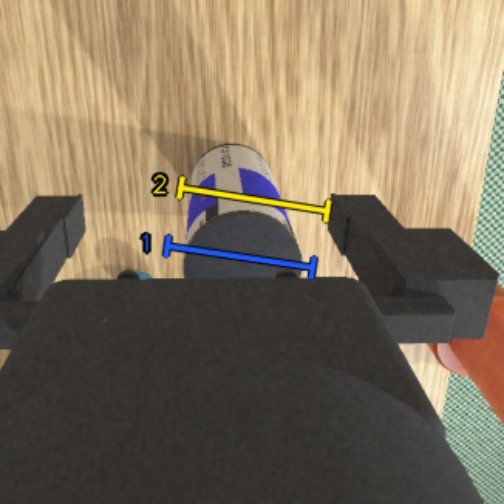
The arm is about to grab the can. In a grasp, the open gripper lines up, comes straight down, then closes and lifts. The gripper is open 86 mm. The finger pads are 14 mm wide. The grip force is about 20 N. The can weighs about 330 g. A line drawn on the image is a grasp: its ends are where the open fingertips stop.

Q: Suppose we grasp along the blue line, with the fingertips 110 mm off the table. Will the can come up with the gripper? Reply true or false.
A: true
